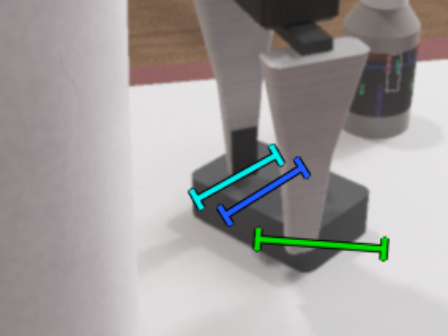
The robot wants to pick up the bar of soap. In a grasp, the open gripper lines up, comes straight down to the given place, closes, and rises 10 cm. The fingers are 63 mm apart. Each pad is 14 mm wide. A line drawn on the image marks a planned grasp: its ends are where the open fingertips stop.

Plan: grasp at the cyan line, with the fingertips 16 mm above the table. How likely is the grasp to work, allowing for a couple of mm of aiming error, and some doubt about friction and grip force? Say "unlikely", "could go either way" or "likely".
likely
